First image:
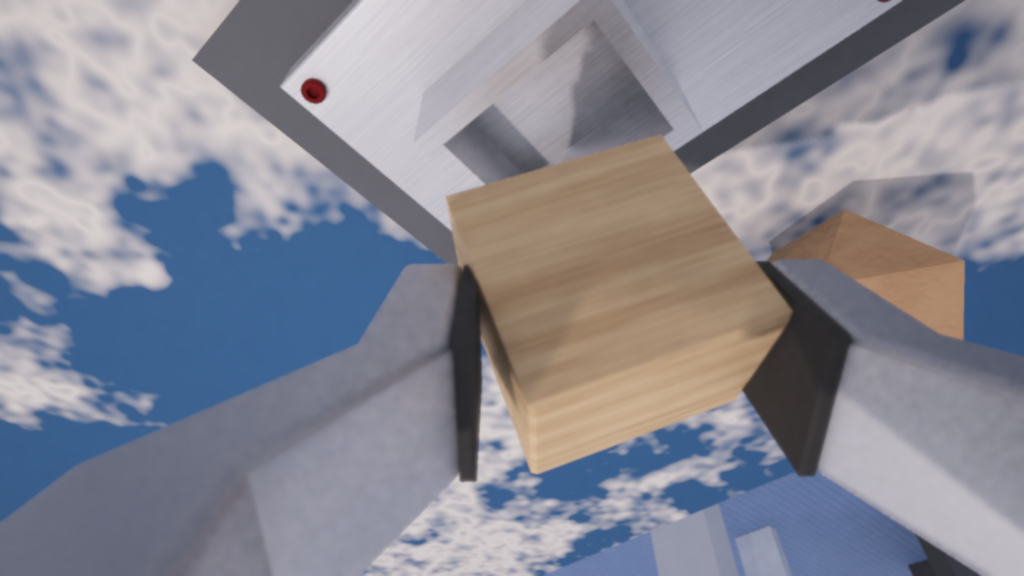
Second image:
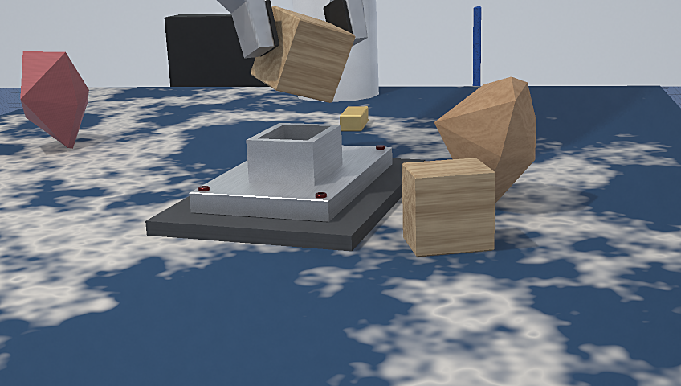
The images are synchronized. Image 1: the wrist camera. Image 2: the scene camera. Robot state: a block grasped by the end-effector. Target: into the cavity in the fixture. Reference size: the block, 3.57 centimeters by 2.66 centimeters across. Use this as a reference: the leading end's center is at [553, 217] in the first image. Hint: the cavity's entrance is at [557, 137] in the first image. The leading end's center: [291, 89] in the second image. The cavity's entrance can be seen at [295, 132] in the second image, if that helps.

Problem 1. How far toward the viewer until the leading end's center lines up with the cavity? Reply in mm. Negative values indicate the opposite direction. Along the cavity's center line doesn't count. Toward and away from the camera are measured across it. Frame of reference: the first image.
1.9
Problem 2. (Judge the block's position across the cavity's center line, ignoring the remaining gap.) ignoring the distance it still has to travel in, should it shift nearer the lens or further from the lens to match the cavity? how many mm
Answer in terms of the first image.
nearer the lens, 1.9 mm
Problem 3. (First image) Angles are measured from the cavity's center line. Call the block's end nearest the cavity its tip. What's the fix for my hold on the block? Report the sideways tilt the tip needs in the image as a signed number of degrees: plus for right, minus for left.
16°
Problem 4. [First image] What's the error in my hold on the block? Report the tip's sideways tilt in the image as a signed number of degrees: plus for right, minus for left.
-16°
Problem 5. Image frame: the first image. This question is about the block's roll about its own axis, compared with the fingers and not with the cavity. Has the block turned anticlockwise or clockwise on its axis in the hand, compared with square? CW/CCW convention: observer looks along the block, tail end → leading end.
anticlockwise
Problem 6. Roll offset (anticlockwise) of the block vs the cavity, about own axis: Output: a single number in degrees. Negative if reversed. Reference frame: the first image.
-36
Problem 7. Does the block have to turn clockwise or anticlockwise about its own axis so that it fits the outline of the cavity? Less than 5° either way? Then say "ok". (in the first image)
anticlockwise
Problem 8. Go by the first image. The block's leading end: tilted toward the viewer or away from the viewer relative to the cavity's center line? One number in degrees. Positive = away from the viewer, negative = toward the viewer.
-14
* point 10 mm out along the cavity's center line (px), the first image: [561, 164]
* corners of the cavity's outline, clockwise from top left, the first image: [442, 144], [593, 20], [674, 129], [530, 227]
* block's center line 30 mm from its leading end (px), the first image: [629, 363]
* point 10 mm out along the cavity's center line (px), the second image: [294, 113]
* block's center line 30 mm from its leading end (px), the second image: [310, 33]
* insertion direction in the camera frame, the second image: [0.03, 0.96, 0.27]
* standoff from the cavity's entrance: 23.2 mm
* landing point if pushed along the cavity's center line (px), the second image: [293, 133]
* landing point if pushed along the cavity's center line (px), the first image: [545, 147]
